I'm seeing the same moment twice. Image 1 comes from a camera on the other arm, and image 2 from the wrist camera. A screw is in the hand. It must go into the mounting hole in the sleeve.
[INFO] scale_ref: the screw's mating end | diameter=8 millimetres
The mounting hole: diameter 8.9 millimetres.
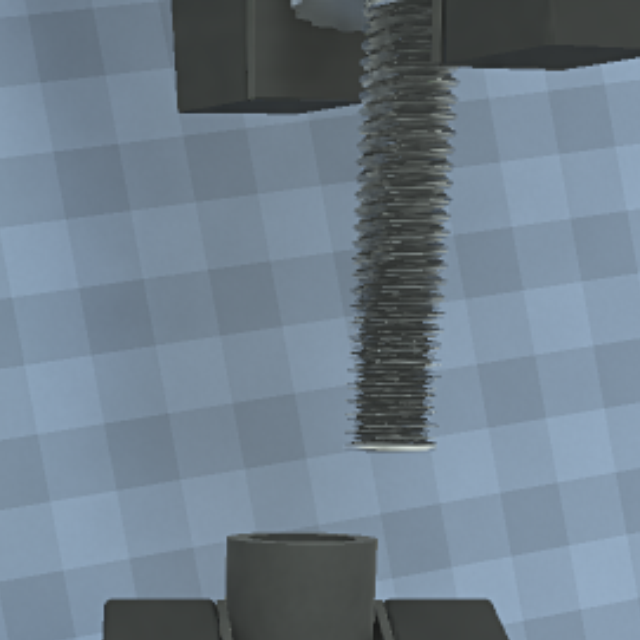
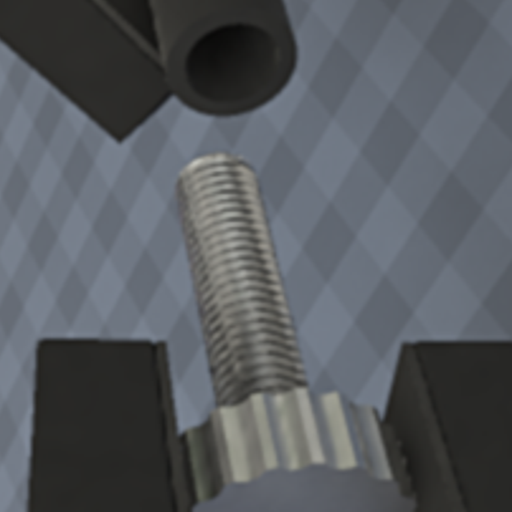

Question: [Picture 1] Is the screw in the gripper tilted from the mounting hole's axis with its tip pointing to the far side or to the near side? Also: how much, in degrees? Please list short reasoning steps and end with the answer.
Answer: If it were straight, the screw would be seen about 89° from end-on
It's seen about 89° from end-on
Its tail end leans 89 - 89 = 0°
So: 0 deg

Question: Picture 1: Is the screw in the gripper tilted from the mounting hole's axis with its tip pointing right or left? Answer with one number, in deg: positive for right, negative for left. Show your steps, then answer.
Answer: Tip at (389, 450)
30 mm back along its center line: (409, 73)
If it were straight, that would be at (408, 73)
The difference has a component of 1.0 px right
At about 12.84 px/mm, that's 1.0 / 12.84 = 0.1 mm
Its tail end leans asin(0.1 / 30) = 0° that way
So: 0

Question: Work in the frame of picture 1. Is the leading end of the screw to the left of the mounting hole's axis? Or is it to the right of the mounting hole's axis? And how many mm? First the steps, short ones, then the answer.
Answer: Tip at (389, 450), mounting hole at (301, 537)
Gap along the axis ≈ 7.1 mm
Pushed straight in, it lands at (385, 534)
Its miss has a component of 83.6 px right
Scale that way ≈ 12.13 px/mm
Offset = 83.6 / 12.13 = 6.9 mm
So: right, 6.9 mm

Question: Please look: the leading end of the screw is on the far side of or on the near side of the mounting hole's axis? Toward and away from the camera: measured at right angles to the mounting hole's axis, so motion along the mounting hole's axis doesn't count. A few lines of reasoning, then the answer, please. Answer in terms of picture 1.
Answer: Picture 1: tip at (389, 450), mounting hole at (301, 537)
Picture 2: tip at (215, 183), mounting hole at (231, 63)
Let g be the gap along the axis, d the offset away from picture 1's camera, and s the offset to the right in picture 1
s ≈ 6.9 mm
In picture 1 it looks 7.4 mm out along the axis: 1.0 g + 0.08 d = 7.4
In picture 2 it looks 10.3 mm out along the axis: 0.61 g + 0.72 d + 0.33 s = 10.3
Solving: g = 7.0 mm, d = 5.2 mm
So: far side
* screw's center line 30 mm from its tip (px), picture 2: (267, 420)
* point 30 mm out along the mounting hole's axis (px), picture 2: (288, 285)
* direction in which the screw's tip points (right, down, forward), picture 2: [-0.06, -0.76, 0.65]
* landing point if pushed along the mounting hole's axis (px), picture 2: (205, 136)

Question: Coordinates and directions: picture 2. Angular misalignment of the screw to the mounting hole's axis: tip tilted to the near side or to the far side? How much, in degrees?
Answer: 0 deg

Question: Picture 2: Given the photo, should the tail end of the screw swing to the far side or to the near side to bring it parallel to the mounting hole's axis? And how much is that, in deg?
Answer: 0 deg
